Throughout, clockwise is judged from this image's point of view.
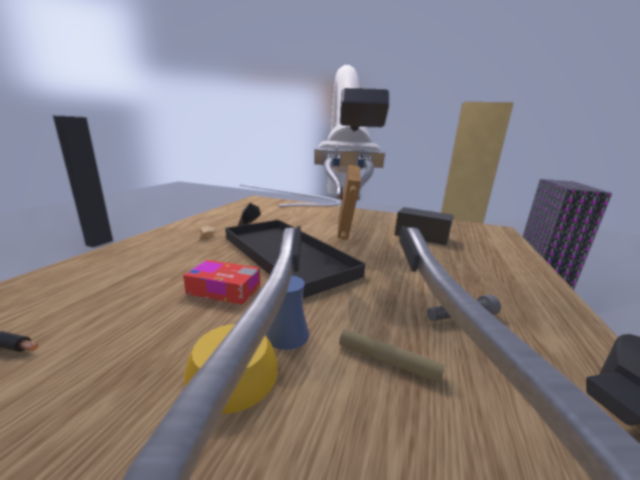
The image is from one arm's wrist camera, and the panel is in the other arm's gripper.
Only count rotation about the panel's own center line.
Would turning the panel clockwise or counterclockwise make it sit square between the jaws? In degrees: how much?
6° counterclockwise

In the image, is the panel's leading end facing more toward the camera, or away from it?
toward
